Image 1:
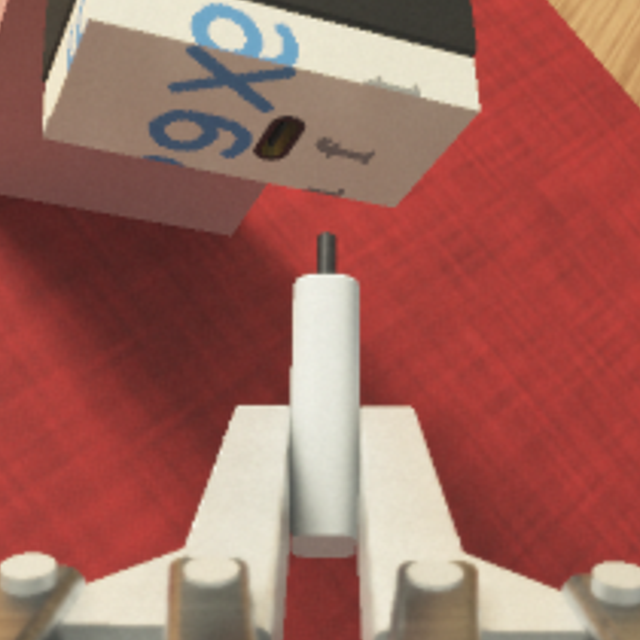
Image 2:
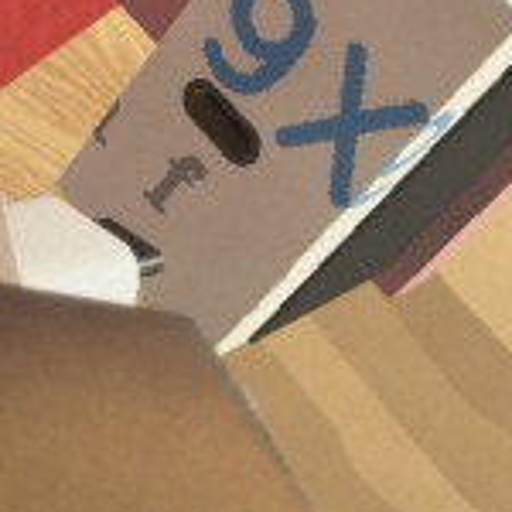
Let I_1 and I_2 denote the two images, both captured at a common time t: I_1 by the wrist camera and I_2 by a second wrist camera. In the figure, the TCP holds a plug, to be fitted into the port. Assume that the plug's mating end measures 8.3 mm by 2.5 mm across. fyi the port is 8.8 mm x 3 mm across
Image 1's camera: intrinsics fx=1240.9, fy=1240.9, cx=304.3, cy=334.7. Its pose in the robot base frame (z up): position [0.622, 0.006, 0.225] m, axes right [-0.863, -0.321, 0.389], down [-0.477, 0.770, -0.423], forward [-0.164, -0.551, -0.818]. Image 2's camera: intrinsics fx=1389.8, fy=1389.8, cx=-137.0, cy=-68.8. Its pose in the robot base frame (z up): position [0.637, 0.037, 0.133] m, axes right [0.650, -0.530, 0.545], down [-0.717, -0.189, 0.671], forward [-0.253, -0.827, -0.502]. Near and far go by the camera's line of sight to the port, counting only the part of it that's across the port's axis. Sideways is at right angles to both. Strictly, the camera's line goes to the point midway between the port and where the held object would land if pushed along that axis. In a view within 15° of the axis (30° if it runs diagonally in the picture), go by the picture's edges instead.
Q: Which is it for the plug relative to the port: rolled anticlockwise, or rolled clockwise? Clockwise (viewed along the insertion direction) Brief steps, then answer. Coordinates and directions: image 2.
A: Across its tip, its midline runs from (129, 256) to (135, 233)
Matched to the port, that would run from (125, 252) to (138, 236)
So it's rolled about 24° anticlockwise
Answer: Anticlockwise
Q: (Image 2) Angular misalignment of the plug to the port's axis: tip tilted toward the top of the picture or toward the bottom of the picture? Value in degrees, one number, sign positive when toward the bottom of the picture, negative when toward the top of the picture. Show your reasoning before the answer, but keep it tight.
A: Tip at (132, 244)
10 mm back along its center line: (59, 262)
If it were straight, that would be at (64, 273)
The difference has a component of 11.4 px toward the top of the picture
At about 11.46 px/mm, that's 11.4 / 11.46 = 1.0 mm
Its rear end leans asin(1.0 / 10) = 6° that way, so its tip points toward the bottom of the picture
Answer: 6
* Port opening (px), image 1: (279, 138)
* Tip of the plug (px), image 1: (327, 245)
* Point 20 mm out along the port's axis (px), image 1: (283, 262)
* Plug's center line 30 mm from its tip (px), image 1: (324, 470)
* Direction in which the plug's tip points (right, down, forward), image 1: [0.02, -0.93, 0.37]
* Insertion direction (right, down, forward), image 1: [-0.04, -0.90, 0.44]
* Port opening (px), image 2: (220, 121)
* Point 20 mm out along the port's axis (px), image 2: (103, 162)
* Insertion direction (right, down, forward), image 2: [0.74, -0.11, 0.66]
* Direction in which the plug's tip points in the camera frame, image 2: [0.78, -0.02, 0.62]
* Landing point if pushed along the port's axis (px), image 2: (255, 193)
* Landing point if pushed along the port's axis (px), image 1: (319, 112)
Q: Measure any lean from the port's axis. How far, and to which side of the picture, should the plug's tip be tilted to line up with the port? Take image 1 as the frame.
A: 3° to the left
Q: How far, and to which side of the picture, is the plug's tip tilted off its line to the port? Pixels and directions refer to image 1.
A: 3° to the right
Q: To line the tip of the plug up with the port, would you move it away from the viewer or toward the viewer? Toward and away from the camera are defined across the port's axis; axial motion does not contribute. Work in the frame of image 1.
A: Away
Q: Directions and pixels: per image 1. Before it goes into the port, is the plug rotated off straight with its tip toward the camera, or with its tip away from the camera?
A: It's rotated with its tip toward the camera.
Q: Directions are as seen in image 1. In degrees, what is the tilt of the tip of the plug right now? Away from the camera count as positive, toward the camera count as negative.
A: -5°
